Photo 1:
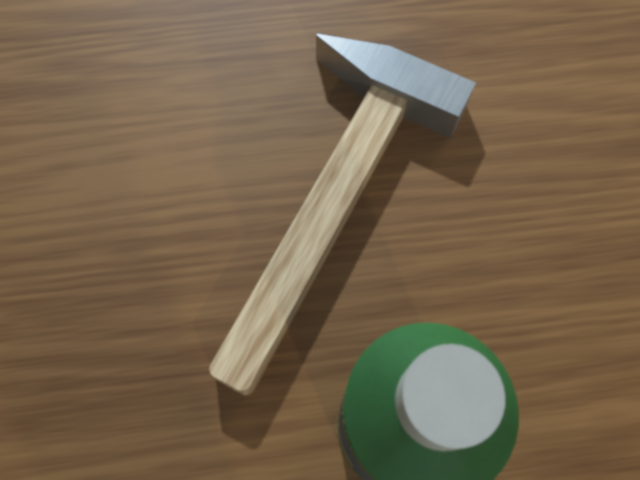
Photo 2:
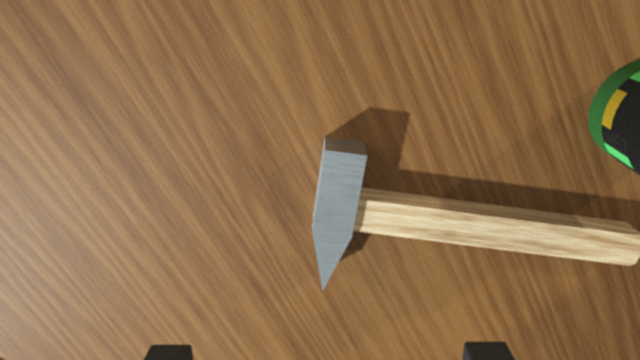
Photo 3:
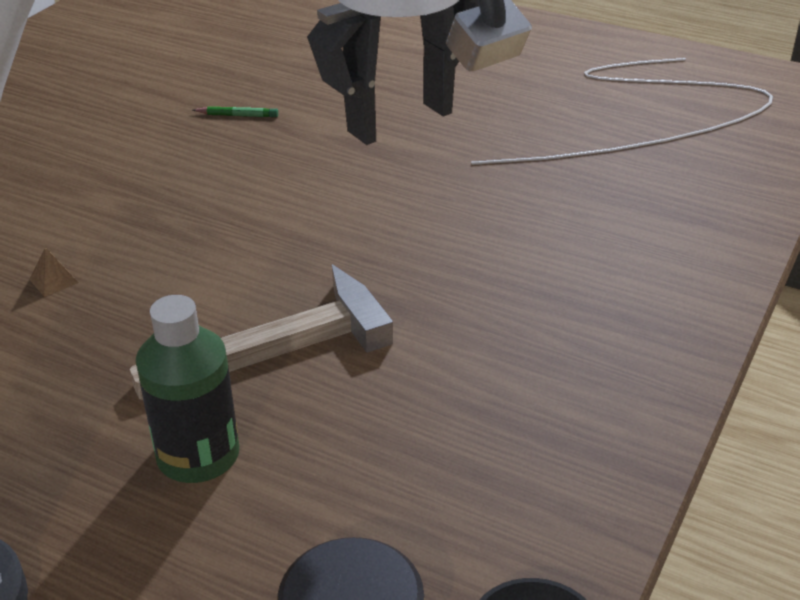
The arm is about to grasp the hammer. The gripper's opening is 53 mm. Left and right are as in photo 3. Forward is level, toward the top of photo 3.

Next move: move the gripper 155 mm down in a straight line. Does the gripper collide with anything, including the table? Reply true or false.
false
